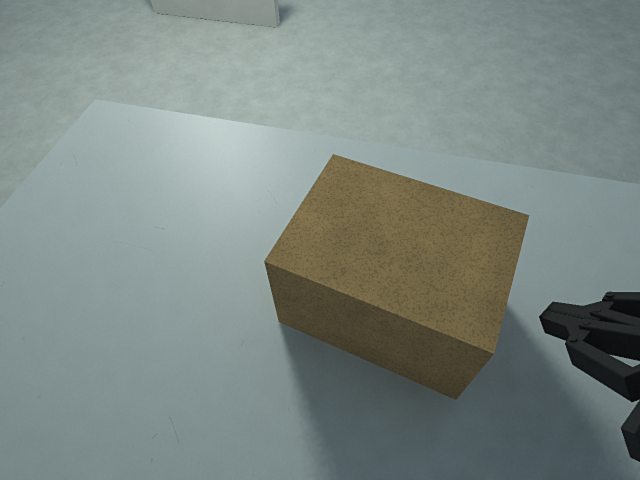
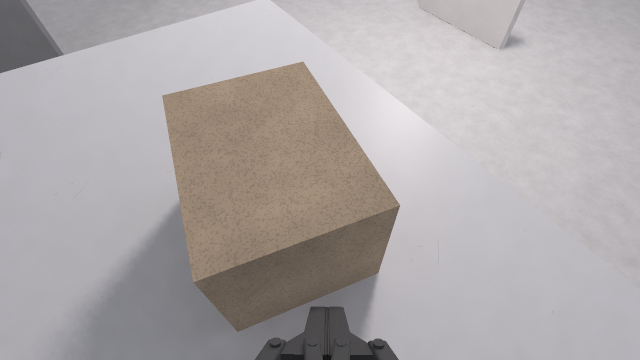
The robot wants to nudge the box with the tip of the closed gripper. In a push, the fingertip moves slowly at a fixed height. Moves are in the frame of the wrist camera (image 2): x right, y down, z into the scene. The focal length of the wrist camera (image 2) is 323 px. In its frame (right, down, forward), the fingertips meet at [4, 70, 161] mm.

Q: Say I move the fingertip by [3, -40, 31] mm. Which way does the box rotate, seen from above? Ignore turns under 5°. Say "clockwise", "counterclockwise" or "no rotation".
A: counterclockwise

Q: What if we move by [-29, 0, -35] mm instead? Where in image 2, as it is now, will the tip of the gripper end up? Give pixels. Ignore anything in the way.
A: [255, 358]

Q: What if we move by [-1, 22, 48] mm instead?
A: [323, 321]

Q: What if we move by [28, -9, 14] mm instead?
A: [377, 291]

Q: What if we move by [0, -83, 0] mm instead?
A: [327, 153]

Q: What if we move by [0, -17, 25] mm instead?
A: [326, 271]
